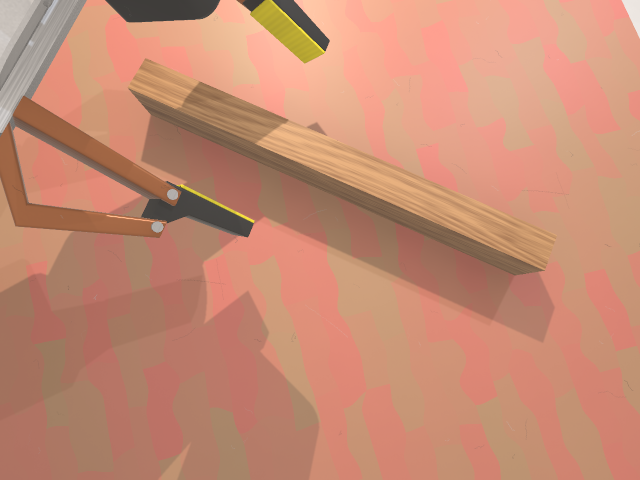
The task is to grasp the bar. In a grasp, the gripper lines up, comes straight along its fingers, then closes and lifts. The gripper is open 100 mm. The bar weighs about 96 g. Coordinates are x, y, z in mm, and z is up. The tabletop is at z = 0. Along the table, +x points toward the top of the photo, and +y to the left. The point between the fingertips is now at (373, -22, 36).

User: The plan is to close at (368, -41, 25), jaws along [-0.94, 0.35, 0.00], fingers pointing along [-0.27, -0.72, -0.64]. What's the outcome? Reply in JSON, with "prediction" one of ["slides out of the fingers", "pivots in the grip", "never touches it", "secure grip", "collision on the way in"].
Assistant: {"prediction": "secure grip"}
